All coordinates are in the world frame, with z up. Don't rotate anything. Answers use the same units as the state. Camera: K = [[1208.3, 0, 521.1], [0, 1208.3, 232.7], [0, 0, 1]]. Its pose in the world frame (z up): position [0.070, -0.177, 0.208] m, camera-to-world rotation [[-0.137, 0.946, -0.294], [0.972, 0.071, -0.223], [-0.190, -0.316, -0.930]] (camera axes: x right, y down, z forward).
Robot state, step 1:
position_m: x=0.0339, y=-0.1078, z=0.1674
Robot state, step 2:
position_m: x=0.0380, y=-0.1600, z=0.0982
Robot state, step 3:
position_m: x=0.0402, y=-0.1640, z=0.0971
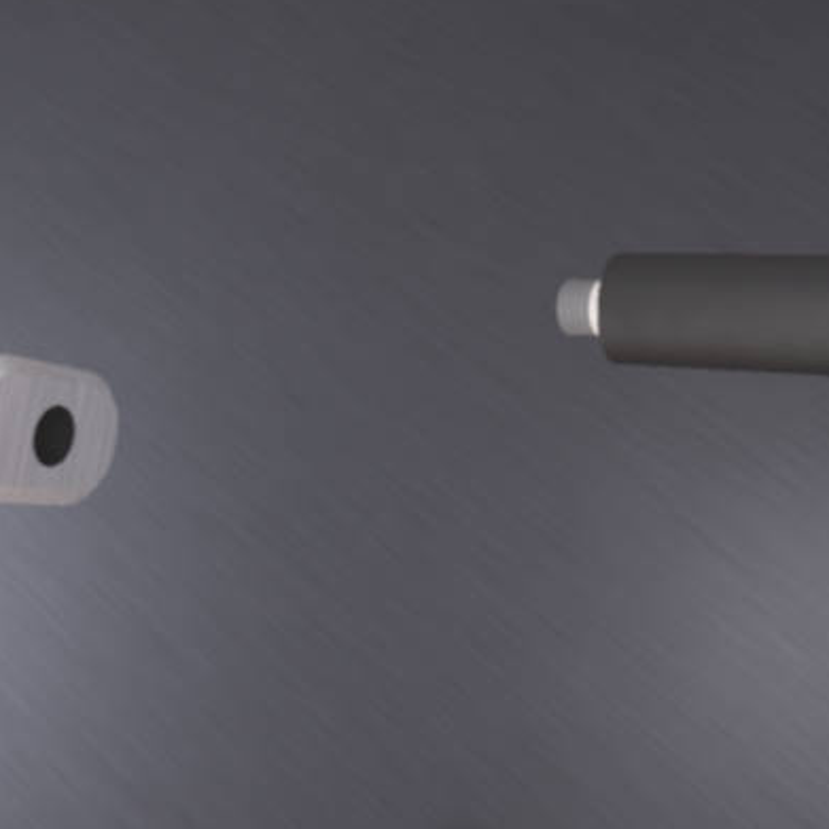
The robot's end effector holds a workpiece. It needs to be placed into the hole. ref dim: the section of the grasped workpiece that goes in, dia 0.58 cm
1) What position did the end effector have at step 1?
x=0.0339, y=-0.1078, z=0.1674
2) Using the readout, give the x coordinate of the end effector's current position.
0.0402 m
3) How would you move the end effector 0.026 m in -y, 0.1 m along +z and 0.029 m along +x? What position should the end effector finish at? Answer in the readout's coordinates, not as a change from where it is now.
x=0.0692, y=-0.1900, z=0.1971
